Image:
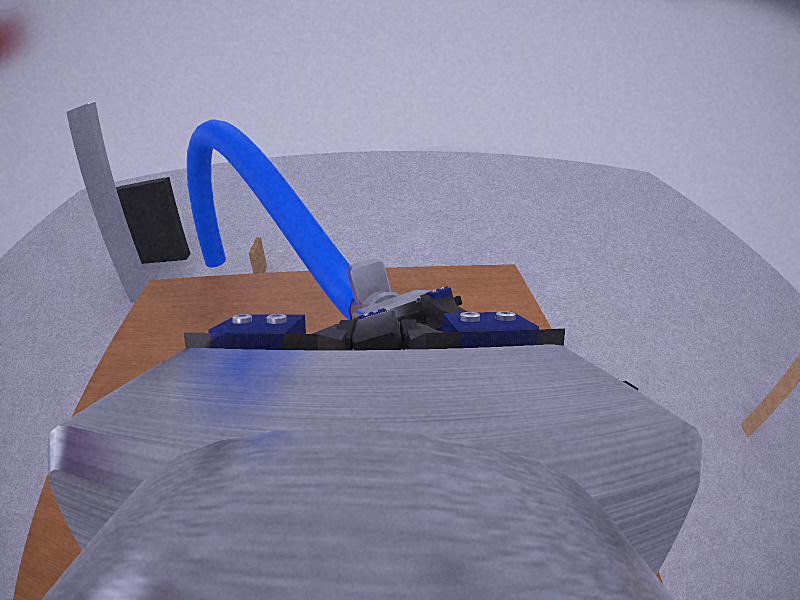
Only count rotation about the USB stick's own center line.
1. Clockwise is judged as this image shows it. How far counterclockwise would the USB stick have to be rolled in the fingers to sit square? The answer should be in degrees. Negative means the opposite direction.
-15.4
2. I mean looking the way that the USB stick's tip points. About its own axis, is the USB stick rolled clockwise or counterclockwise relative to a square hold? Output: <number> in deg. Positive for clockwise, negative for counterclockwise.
-15.4
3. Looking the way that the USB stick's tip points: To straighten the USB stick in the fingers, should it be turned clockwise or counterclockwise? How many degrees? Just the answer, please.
15.4° clockwise
